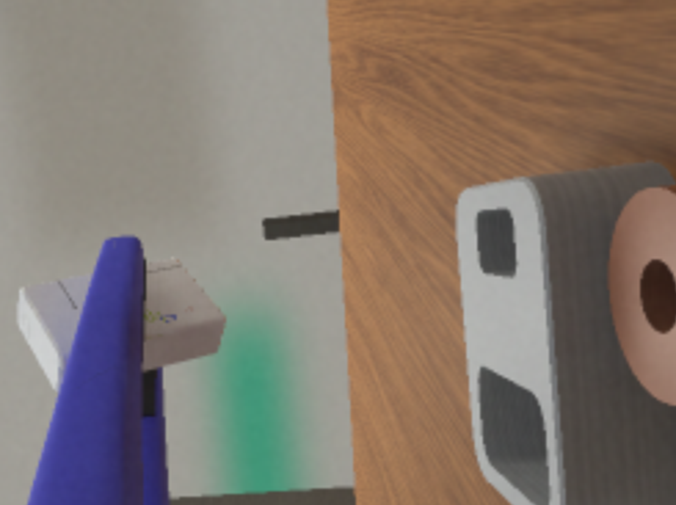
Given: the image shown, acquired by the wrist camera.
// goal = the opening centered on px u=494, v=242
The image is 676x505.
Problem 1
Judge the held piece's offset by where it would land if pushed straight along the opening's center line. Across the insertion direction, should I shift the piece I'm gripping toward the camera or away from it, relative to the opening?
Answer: I should shift it away from the camera.
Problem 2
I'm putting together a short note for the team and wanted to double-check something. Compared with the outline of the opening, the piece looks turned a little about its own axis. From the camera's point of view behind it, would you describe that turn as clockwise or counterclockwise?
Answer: Clockwise
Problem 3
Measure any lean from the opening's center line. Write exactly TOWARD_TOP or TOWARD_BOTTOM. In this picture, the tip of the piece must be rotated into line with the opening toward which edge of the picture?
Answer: TOWARD_BOTTOM
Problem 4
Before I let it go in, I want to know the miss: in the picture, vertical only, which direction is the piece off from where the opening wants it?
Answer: Down
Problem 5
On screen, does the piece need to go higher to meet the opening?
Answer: Yes
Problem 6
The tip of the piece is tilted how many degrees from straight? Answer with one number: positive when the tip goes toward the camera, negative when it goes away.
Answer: -33°
